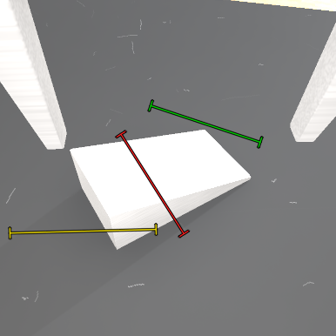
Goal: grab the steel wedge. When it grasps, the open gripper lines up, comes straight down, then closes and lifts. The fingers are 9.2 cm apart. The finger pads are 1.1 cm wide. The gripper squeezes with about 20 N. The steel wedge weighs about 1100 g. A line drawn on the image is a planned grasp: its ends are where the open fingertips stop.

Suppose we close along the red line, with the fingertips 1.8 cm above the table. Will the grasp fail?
No.
